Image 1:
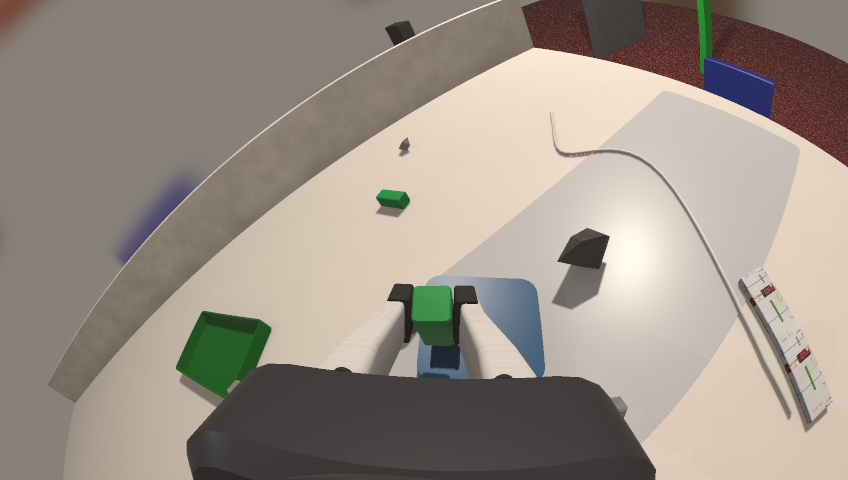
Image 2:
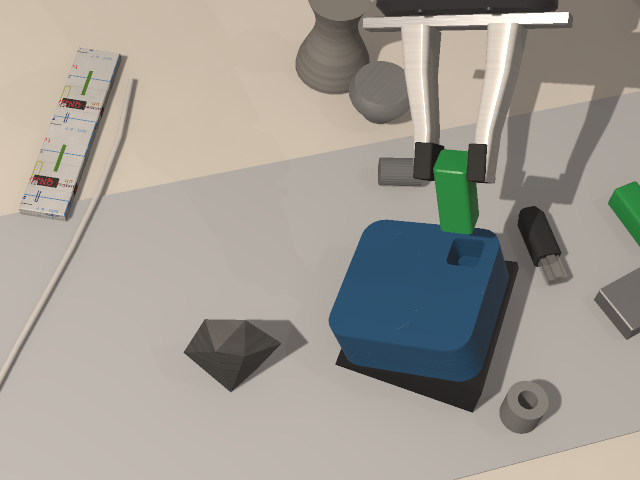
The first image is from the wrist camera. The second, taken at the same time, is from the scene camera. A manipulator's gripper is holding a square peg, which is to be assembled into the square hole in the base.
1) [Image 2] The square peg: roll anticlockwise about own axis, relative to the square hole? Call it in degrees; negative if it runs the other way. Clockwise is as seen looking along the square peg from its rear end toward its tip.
2

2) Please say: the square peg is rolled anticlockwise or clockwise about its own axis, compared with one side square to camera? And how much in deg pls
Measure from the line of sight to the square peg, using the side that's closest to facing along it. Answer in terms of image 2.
19 deg clockwise

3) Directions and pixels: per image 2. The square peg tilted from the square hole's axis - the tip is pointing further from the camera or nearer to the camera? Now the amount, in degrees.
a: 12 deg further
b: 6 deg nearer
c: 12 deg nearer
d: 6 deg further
b

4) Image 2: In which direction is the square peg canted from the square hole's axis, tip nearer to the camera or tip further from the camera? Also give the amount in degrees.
6 deg nearer

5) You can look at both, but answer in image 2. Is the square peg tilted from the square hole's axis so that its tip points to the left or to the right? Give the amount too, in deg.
9 deg left

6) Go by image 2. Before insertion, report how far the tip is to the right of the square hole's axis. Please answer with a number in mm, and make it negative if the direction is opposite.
2.0

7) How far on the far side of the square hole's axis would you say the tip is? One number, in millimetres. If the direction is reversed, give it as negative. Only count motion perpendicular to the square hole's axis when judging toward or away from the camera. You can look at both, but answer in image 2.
-5.1

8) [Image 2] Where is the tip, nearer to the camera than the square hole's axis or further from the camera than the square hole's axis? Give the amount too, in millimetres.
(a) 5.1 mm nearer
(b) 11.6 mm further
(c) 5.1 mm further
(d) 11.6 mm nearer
a
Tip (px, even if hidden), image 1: (439, 330)
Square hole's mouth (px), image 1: (445, 356)
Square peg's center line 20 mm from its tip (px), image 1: (436, 319)
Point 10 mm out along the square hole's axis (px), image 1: (445, 351)
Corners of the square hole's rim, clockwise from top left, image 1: (431, 342), (460, 344), (459, 371), (429, 369)
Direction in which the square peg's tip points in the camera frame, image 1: [0.12, 0.53, 0.84]
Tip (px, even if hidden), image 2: (460, 222)
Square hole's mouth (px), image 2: (465, 252)
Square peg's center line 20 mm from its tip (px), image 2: (456, 193)
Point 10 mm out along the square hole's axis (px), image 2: (461, 241)
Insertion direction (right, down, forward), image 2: [0.30, 0.61, 0.74]
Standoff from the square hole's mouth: 30.8 mm
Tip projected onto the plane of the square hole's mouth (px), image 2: (471, 258)
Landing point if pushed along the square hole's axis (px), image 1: (438, 351)

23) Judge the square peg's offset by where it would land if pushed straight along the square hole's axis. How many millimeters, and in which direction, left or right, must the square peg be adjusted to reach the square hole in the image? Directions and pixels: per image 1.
4.2 mm, right

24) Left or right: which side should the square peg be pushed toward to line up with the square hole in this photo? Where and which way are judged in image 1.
right
